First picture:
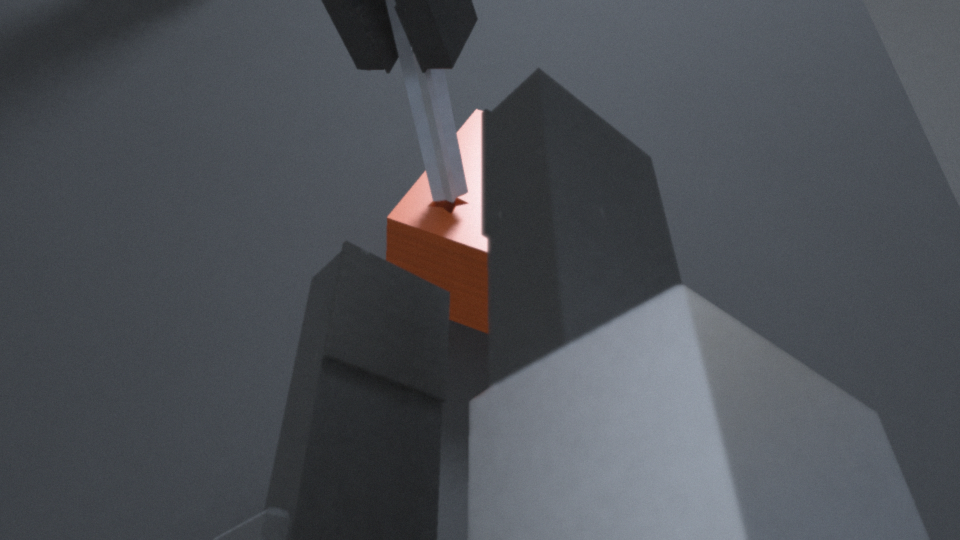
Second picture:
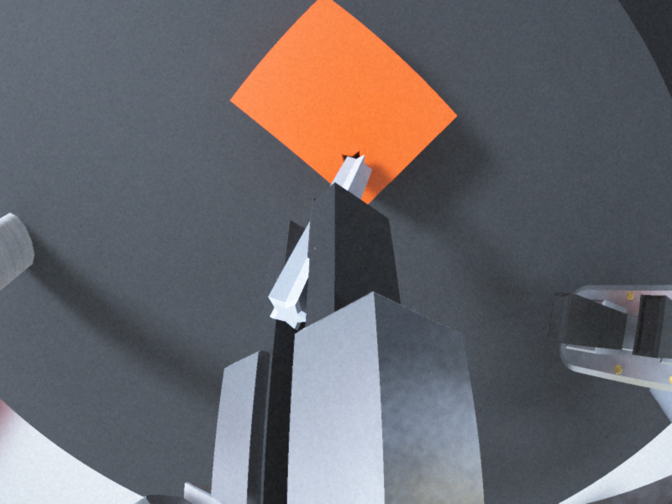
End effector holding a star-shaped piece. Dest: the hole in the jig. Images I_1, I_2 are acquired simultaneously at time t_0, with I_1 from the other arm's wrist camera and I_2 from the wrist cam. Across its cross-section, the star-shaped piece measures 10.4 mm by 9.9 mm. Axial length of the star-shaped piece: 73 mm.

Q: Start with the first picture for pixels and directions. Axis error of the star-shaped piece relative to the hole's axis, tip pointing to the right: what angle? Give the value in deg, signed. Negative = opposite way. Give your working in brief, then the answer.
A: Tip at (450, 196)
30 mm back along its center line: (428, 96)
If it were straight, that would be at (459, 102)
The difference has a component of 32.1 px to the left
At about 3.9 px/mm, that's 32.1 / 3.9 = 8.2 mm
Its back end leans asin(8.2 / 30) = 16° that way, so its tip points to the right
=> 16

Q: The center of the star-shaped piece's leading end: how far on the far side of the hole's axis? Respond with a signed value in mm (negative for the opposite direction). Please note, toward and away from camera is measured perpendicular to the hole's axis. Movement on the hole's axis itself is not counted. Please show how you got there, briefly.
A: Tip at (450, 196), hole at (446, 200)
Gap along the axis ≈ 2.8 mm
Pushed straight in, it lands at (449, 203)
Its miss has a component of 3.0 px nearer to the camera
Scale that way ≈ 2.11 px/mm
Offset = 3.0 / 2.11 = 1.4 mm
=> -1.4

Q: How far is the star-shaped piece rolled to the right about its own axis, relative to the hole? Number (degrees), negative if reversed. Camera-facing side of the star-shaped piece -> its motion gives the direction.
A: -2

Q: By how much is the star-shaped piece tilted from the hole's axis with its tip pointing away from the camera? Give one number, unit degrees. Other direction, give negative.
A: -7
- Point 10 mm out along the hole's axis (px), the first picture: (449, 172)
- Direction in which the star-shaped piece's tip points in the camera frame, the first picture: [0.16, 0.80, 0.58]
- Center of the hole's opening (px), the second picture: (353, 164)
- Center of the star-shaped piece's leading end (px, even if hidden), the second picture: (358, 165)
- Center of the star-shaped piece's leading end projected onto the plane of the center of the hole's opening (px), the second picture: (357, 164)
